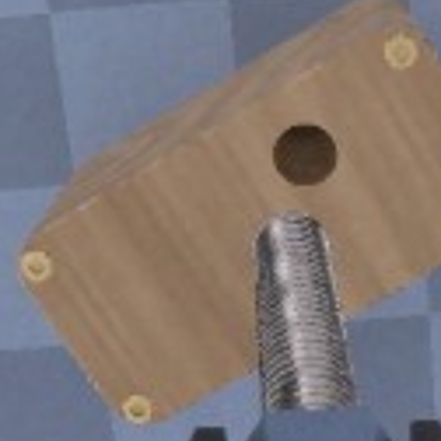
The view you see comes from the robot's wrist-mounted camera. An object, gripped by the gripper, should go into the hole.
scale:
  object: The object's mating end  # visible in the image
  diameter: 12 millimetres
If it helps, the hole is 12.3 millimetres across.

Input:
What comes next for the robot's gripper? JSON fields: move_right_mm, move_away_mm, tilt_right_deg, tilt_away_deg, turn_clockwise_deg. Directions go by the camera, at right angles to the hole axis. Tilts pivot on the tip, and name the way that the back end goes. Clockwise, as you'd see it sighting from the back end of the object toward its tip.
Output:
{"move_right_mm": 2.3, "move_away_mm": -3.3, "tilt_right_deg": -3, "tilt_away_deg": -8, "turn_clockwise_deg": 0}
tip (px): (291, 244)
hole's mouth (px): (305, 155)
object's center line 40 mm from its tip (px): (308, 397)
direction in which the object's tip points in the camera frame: [-0.06, -0.41, 0.91]
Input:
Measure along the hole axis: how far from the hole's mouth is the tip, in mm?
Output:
Can't tell exactly when looking along the axis: probably 27 to 49 mm. A look from the side would settle it.
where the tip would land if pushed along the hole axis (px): (292, 172)
